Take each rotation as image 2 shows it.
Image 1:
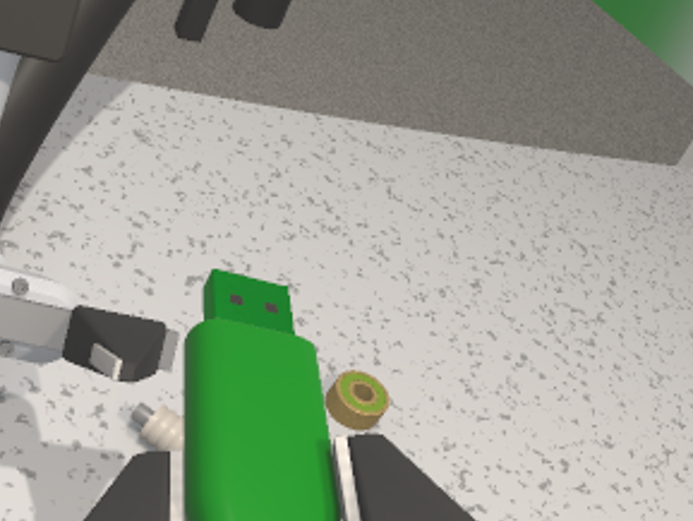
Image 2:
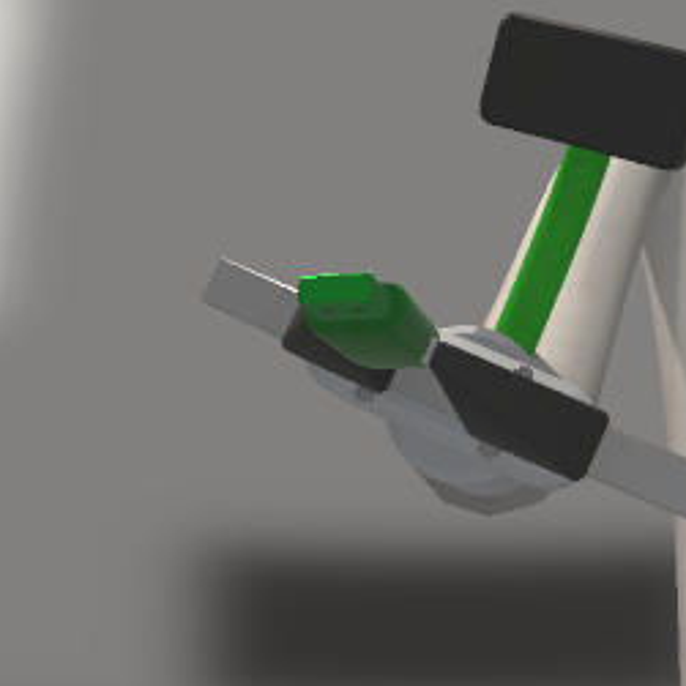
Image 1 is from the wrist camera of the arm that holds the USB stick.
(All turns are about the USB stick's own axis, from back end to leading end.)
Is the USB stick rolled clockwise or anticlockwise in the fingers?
anticlockwise
